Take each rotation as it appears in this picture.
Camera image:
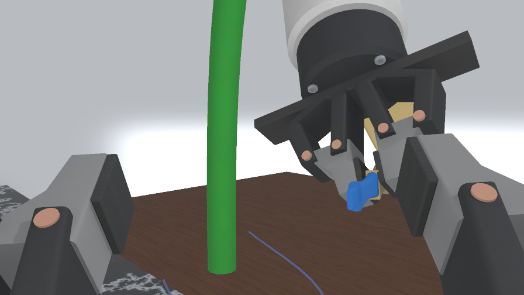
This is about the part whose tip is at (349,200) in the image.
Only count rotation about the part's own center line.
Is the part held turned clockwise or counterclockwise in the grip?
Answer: clockwise
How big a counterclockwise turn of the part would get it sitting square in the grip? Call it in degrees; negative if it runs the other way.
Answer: +16
